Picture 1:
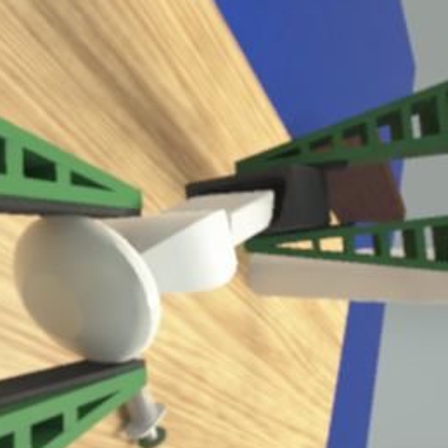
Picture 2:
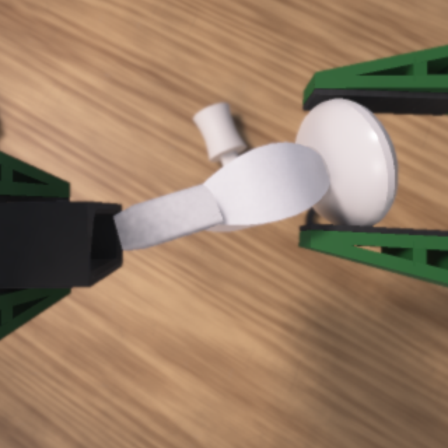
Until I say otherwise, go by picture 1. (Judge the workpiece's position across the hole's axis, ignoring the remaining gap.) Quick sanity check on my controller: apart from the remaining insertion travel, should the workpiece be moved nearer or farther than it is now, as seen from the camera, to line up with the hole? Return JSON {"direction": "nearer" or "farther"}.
{"direction": "farther"}
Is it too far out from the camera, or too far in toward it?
Too far in toward the camera, 3 mm.
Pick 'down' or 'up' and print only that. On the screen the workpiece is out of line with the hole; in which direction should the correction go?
up
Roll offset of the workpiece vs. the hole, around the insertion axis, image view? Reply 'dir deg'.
cw 4
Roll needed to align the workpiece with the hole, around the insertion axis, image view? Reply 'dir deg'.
ccw 4
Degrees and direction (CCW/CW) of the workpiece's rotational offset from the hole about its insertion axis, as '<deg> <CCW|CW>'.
4 CW
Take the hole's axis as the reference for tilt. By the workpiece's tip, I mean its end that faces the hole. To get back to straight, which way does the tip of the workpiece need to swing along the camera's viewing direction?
Away from the camera
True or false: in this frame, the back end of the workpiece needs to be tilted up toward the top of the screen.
True
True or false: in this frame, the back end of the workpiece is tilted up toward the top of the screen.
False
